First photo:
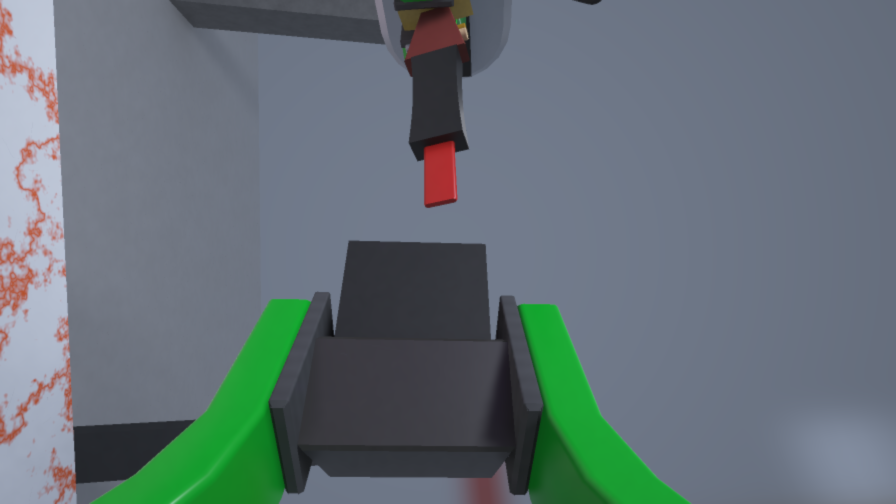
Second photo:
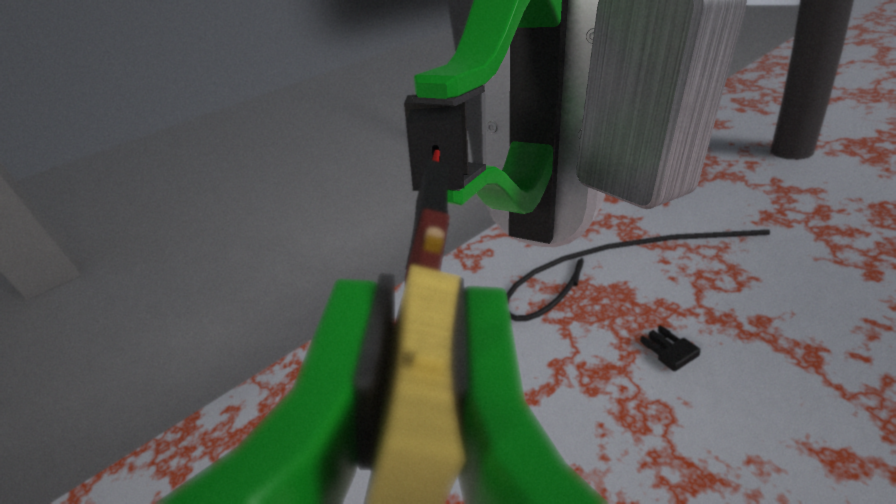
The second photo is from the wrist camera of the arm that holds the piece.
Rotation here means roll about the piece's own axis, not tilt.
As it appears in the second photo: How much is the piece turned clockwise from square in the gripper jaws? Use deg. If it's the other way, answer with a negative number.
12
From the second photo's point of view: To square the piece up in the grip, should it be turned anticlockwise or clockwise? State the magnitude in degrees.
Anticlockwise, 12 deg
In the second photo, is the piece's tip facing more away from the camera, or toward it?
Away
